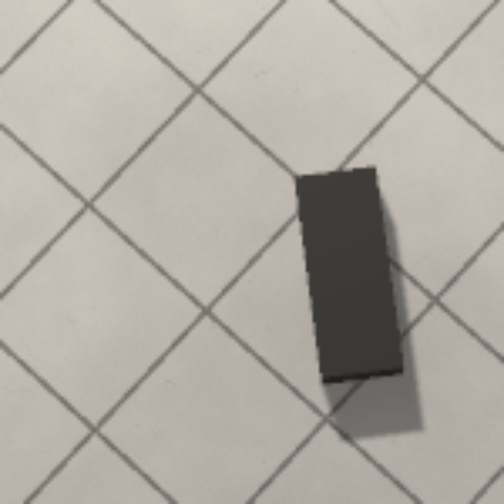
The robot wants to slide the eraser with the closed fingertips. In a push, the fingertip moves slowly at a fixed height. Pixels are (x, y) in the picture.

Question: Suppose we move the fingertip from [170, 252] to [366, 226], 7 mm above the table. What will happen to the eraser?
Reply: It slides, and turns clockwise by about 40° (seen from above).
